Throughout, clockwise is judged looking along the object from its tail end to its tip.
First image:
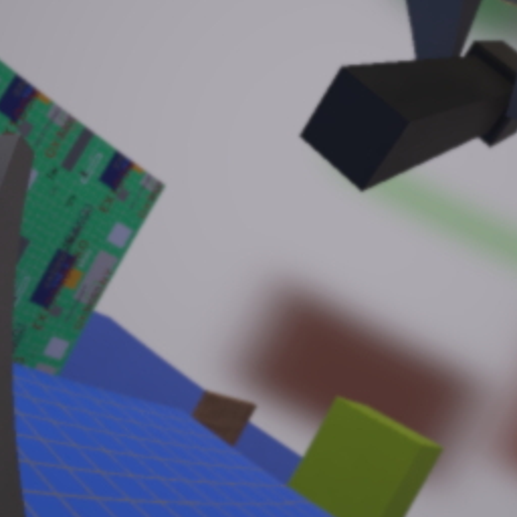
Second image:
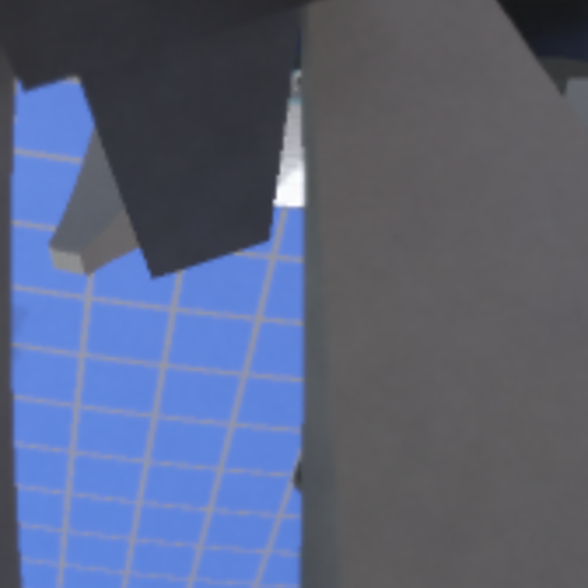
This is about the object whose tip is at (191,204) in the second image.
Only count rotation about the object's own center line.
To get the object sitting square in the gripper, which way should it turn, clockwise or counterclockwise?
clockwise
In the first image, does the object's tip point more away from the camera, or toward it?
toward
